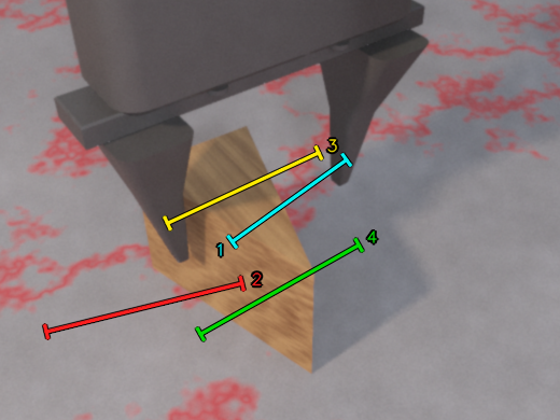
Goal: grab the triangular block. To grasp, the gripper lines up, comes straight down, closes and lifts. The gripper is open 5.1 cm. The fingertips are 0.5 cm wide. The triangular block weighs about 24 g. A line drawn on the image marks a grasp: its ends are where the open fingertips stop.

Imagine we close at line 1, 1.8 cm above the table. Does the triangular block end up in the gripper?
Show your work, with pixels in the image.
Open fingertips: (232, 241) and (346, 159)
Way in: a finger hits the triangular block at (216, 187).
Answer: No.
